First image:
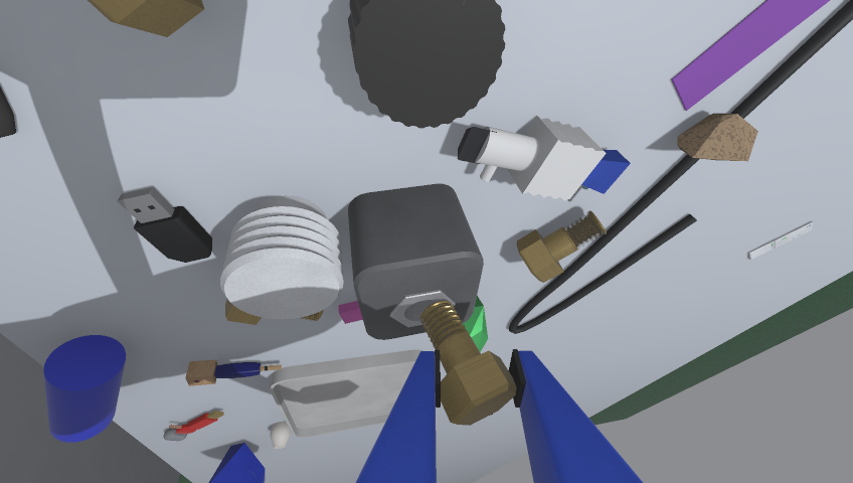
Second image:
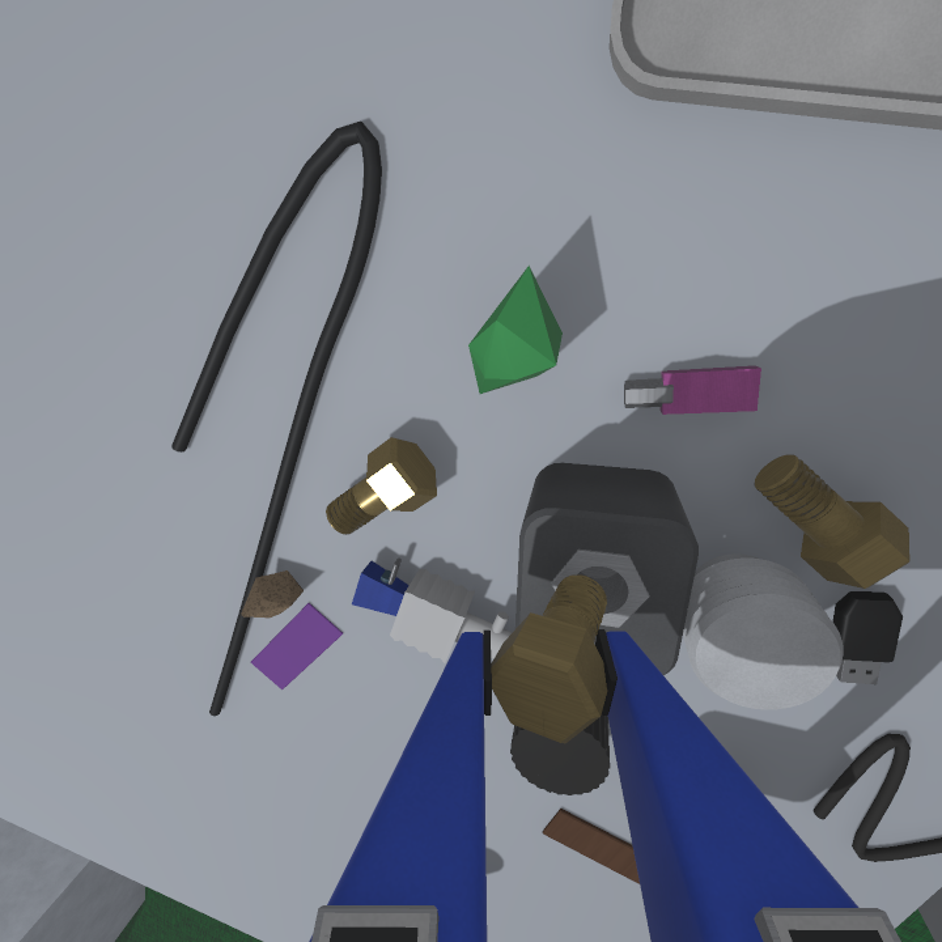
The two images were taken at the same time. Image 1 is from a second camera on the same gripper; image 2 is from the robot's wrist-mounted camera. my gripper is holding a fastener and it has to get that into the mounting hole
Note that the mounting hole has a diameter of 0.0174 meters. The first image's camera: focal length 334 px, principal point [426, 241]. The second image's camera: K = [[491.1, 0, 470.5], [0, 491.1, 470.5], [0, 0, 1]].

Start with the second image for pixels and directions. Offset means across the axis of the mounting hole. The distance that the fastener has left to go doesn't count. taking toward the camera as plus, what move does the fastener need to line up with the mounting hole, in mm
+0.8 mm
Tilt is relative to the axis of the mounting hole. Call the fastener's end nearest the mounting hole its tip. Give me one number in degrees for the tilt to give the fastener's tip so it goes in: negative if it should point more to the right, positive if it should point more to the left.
+12°
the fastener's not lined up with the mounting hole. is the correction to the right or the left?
to the right
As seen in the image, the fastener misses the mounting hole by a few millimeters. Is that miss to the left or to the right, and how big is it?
To the left, 5.2 mm
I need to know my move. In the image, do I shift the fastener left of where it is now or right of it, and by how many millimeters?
Right of it, 5.2 mm
